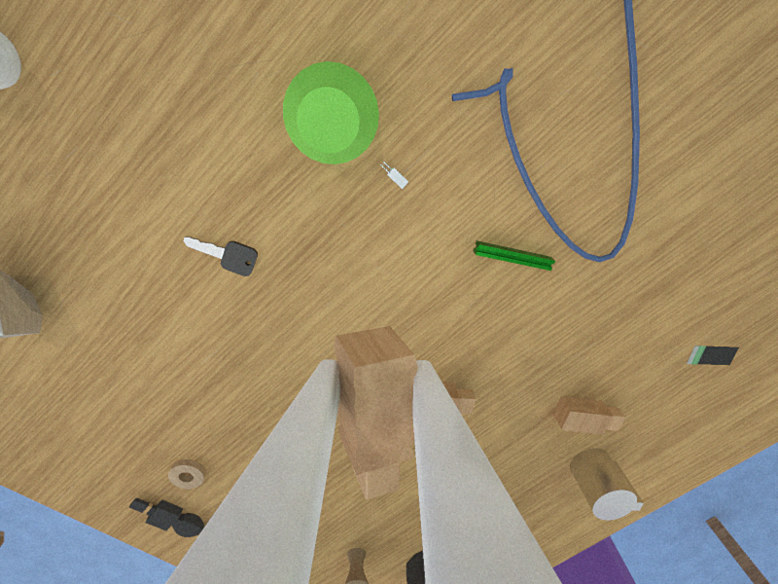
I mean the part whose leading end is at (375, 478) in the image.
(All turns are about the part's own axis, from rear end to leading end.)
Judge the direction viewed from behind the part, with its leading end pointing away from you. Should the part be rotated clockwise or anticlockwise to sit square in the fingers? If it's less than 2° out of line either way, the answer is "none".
clockwise
